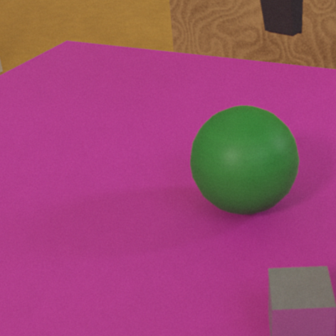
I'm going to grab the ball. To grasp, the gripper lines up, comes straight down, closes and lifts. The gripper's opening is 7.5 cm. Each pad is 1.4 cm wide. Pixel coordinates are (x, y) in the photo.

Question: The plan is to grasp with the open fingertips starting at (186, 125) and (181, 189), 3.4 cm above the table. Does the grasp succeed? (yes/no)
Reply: no
